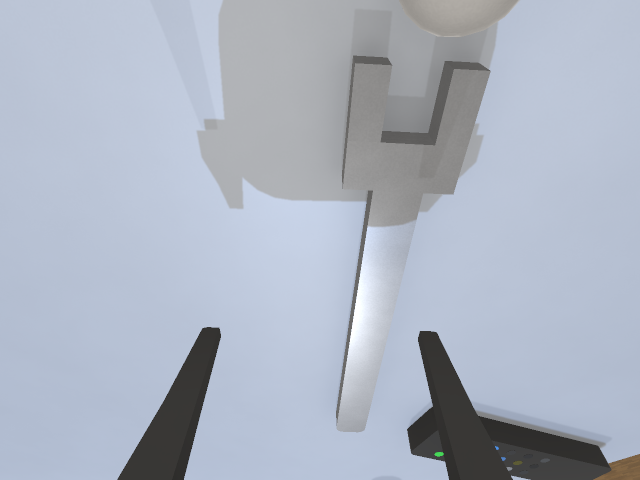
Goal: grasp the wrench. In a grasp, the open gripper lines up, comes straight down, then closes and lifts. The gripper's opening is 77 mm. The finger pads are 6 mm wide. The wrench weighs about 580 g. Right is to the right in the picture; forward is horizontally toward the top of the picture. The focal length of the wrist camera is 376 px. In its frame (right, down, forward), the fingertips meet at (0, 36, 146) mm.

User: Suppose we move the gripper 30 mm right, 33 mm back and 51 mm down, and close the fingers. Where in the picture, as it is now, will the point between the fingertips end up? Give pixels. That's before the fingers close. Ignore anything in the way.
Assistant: (375, 298)

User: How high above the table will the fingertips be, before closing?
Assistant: 4 mm

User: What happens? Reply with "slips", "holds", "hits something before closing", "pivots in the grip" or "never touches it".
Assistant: holds

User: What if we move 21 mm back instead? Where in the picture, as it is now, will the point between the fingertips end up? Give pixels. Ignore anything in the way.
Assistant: (319, 364)

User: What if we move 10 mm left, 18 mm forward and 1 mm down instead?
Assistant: (292, 298)

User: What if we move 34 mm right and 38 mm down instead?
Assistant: (393, 268)
